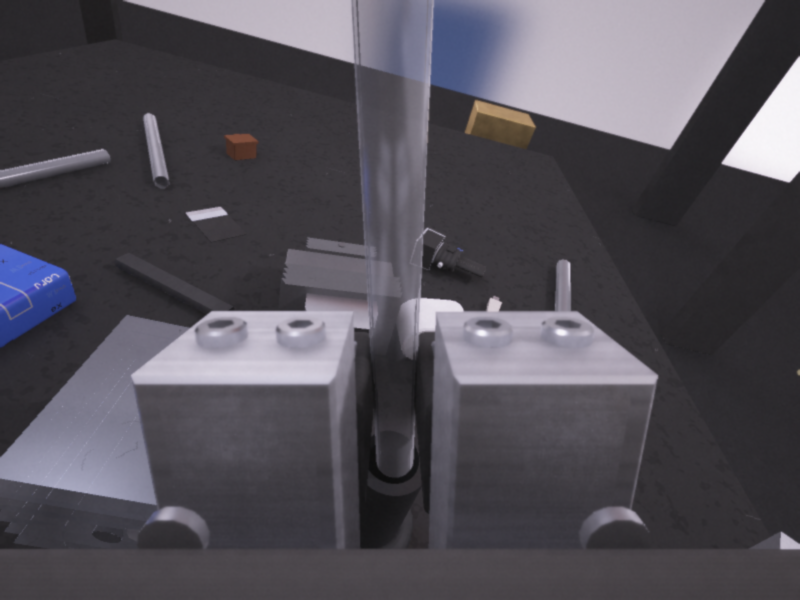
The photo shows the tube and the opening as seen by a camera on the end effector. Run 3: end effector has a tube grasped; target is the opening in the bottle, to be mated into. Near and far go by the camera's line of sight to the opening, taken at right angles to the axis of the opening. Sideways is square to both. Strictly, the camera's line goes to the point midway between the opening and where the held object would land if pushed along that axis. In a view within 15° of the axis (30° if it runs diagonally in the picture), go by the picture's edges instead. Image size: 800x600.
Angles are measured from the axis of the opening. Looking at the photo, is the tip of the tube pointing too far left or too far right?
It's pointing too far right.
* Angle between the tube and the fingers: 69°
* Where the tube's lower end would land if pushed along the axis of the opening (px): [393, 462]
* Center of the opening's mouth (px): [391, 455]
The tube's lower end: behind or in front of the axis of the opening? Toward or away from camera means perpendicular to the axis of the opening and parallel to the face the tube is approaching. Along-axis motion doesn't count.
In front
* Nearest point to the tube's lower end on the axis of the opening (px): [392, 453]
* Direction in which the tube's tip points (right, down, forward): [0.00, 0.79, 0.62]
